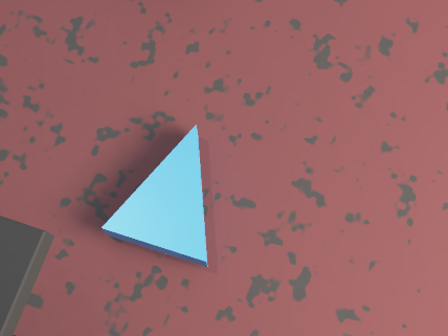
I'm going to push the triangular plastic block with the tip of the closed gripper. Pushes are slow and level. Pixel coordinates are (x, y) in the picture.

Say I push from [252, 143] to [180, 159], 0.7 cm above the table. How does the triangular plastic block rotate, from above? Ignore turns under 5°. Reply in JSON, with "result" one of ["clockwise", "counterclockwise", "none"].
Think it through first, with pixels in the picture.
In the picture, it goes mostly left.
The center of mass is at [169, 207].
The push's line passes above the center of mass.
Pushing left, above the center of mass, turns it counterclockwise.
Answer: {"result": "counterclockwise"}
